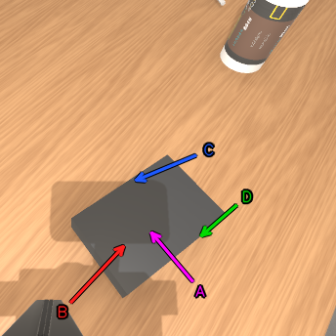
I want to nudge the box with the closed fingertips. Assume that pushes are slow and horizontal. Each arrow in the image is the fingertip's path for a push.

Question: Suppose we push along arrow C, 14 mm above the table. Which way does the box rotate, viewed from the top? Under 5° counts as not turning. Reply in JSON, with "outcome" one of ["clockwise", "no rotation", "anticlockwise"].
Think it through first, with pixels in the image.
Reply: The push goes from (195, 155) to (136, 180).
In the image, it goes mostly left.
The center of mass is at (146, 221).
The push's line passes above the center of mass.
Pushing left, above the center of mass, turns it counterclockwise.
Answer: {"outcome": "anticlockwise"}
